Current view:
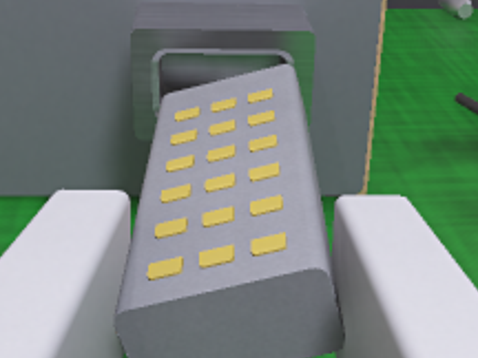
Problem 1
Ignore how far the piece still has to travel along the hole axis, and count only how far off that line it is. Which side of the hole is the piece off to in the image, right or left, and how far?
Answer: Right, 2.1 mm

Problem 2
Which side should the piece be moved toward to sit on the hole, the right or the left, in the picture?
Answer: left

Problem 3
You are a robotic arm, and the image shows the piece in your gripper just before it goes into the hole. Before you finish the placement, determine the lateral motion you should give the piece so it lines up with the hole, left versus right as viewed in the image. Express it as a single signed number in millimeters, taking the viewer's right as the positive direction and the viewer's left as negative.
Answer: -2.1 mm

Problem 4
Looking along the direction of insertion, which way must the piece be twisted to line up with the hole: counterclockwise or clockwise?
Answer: clockwise

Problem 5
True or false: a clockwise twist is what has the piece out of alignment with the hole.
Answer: False

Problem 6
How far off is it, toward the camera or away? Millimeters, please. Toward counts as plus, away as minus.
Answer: +2.1 mm

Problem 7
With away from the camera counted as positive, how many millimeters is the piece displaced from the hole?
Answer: -2.1 mm

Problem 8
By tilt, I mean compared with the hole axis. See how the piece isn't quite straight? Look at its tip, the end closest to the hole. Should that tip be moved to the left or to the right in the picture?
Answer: Left

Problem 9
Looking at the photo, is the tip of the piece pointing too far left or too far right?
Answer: It's pointing too far right.

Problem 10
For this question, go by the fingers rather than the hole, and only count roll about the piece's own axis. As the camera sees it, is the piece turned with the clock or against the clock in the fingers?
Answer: against
